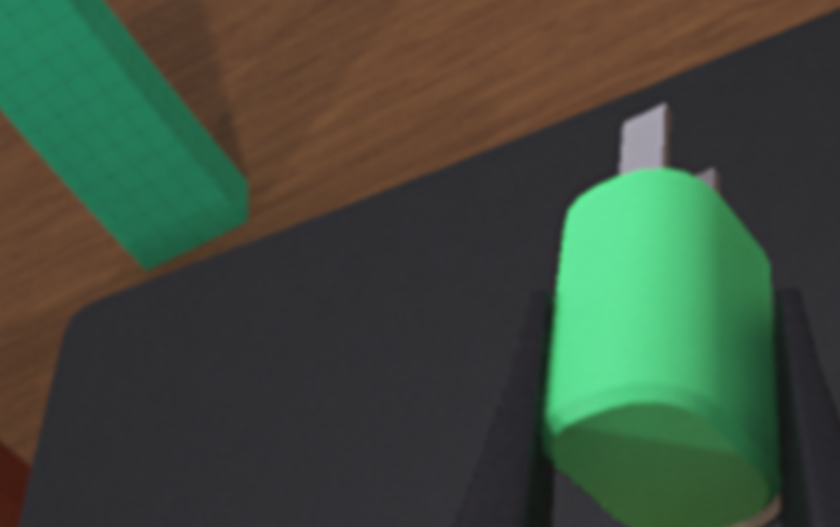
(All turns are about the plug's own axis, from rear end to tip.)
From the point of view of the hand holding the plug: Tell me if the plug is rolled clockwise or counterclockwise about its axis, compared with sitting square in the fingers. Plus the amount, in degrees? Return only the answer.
Counterclockwise, 31°
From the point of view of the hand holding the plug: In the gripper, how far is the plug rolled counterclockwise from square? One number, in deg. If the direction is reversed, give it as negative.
31
